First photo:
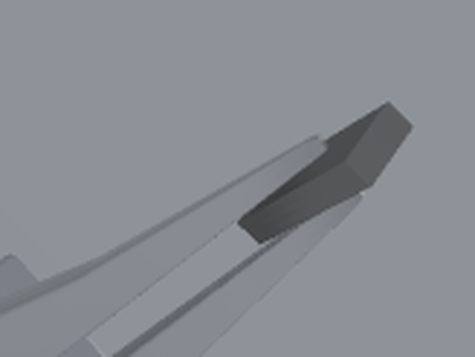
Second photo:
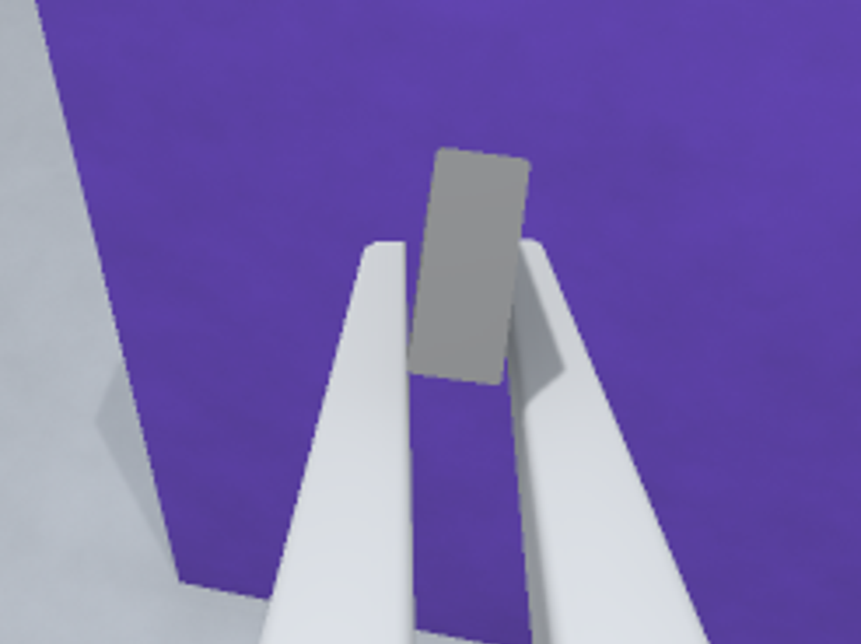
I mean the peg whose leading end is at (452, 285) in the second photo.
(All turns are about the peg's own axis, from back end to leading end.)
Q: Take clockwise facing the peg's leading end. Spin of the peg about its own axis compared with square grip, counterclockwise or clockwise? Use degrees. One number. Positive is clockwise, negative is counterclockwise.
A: -8.9
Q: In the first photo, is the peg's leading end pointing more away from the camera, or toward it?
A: Toward
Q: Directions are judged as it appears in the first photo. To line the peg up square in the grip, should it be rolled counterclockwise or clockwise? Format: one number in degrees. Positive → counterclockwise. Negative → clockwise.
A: -8.9
